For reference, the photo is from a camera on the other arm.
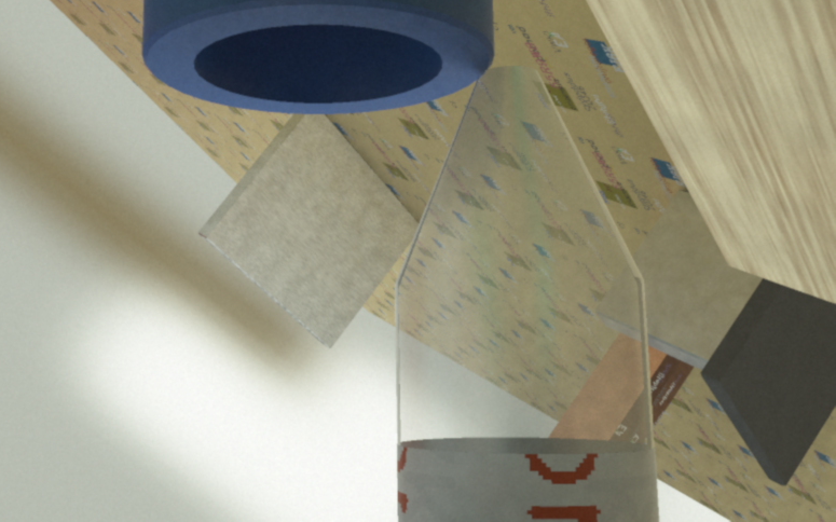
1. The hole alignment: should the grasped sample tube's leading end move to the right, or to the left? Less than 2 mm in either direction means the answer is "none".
left
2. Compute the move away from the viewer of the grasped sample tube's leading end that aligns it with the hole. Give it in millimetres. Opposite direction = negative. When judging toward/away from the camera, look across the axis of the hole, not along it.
-2.0
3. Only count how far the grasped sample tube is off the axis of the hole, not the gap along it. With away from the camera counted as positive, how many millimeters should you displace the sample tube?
-2.0 mm
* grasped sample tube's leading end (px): (508, 74)
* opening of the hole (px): (318, 68)
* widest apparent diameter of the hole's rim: 249 px
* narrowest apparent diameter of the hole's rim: 79 px
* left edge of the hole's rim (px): (196, 72)
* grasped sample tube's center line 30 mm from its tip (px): (522, 446)
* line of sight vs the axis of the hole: 72 degrees
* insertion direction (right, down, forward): [0.00, -0.98, 0.18]
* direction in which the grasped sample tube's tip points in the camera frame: [0.00, -0.98, 0.18]
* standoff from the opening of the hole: 0.4 mm
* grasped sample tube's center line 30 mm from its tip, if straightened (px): (522, 446)
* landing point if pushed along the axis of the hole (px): (508, 70)
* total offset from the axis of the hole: 15.8 mm
